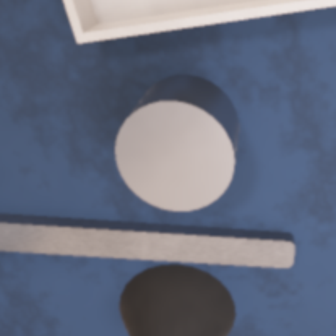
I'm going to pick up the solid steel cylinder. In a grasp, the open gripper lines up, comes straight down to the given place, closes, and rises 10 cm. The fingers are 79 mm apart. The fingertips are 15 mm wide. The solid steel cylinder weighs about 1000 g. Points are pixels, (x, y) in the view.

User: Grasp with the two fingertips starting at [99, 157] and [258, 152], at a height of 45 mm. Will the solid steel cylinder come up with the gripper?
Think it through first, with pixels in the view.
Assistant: Way in: clear.
The fingers overlap it by 4 mm from their tips.
Width at the pads: 57 mm
Once gripped, the pads press on it head-on.
Weight: about 1000 g
Center of mass: [182, 141], 1 mm horizontally from the middle of where it's gripped
The pads can hold that.
Answer: Yes
